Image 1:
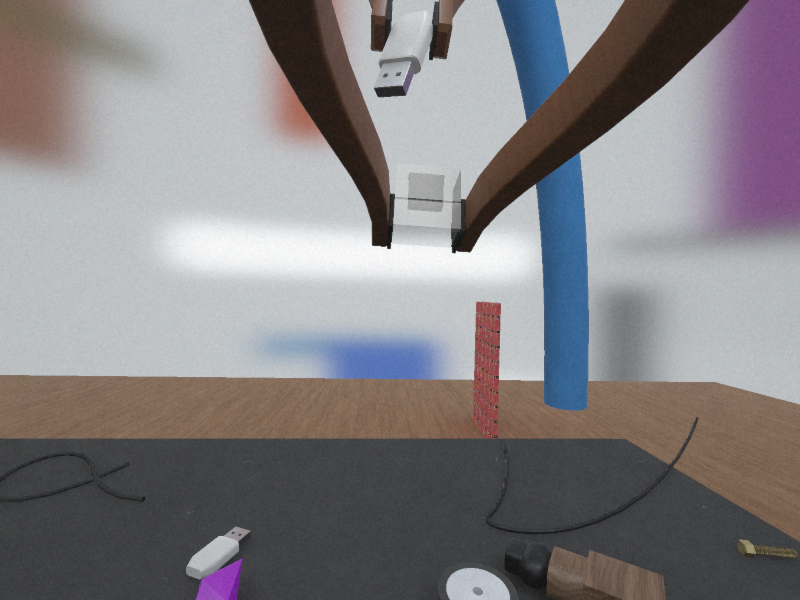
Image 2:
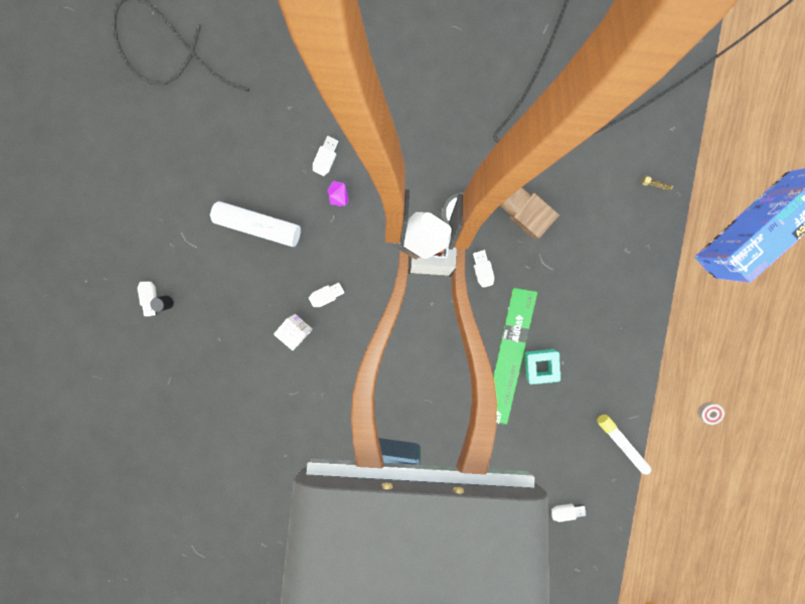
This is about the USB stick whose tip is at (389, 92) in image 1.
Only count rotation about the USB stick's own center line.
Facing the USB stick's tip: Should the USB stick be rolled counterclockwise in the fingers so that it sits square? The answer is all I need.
No
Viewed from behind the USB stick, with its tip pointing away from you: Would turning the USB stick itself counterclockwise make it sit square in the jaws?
Yes
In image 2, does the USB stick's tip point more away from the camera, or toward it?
Away
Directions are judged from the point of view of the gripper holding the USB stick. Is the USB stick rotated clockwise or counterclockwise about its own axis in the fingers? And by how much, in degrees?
Clockwise, 24.4 degrees
